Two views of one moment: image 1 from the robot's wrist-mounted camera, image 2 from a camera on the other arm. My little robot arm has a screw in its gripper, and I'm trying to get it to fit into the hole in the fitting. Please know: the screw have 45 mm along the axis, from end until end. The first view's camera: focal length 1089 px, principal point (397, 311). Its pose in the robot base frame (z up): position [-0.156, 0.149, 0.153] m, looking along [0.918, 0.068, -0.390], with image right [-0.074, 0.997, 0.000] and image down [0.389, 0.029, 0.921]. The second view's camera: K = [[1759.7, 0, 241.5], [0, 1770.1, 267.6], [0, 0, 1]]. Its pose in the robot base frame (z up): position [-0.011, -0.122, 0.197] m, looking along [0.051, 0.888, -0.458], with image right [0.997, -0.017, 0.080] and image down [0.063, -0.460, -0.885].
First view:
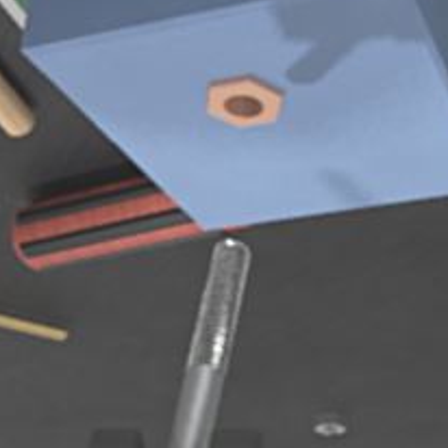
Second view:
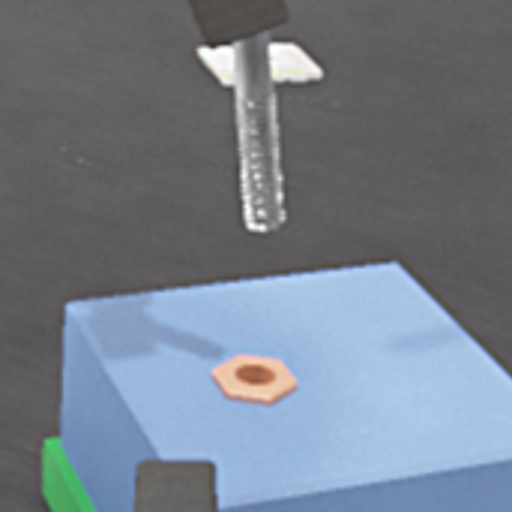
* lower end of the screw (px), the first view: (233, 250)
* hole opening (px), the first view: (243, 106)
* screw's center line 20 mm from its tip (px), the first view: (209, 354)
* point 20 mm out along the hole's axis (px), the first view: (237, 206)
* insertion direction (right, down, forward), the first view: [0.00, -0.92, 0.39]
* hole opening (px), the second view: (255, 374)
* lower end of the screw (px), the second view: (264, 221)
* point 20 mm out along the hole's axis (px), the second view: (265, 269)
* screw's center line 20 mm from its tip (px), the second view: (256, 112)
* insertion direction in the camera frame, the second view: [-0.08, 0.89, 0.46]
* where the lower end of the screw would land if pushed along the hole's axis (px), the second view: (250, 374)
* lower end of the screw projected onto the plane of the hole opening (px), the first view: (243, 103)
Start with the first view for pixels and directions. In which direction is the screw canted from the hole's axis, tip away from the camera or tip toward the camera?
away
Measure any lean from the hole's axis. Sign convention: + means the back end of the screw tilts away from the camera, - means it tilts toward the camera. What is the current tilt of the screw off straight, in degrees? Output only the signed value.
-8
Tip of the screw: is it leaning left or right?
Right.
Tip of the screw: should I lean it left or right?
Left.
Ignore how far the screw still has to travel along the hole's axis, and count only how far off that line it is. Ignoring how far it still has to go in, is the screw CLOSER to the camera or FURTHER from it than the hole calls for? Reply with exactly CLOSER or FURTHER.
CLOSER
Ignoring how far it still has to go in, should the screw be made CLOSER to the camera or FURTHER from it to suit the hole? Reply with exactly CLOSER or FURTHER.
FURTHER
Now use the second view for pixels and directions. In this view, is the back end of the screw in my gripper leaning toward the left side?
Yes
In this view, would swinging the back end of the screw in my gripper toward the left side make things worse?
Yes
